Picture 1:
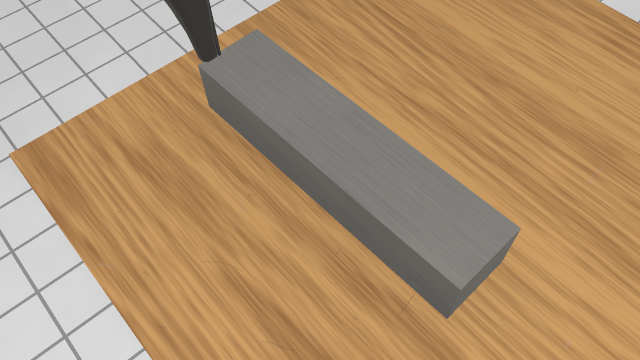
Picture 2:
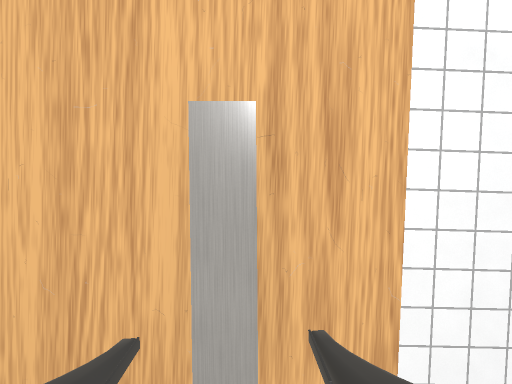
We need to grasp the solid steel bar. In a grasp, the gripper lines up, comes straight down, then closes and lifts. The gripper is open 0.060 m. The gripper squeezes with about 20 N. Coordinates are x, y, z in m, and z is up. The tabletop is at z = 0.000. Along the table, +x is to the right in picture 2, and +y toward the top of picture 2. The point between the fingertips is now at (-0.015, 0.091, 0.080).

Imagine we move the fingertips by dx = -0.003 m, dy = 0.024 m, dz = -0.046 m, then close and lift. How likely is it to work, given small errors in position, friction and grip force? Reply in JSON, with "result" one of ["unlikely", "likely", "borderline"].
{"result": "unlikely"}

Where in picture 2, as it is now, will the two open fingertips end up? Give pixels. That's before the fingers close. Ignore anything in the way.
(161, 249) and (284, 245)

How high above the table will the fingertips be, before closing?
0.034 m

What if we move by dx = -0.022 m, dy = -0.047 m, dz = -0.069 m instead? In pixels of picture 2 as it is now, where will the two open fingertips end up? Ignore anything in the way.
(138, 368) and (246, 363)

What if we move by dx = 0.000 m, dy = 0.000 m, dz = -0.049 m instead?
(170, 296) and (291, 291)

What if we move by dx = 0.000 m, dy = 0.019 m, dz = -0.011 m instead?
(148, 281) and (303, 275)

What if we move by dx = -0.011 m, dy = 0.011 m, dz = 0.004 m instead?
(104, 317) and (279, 309)
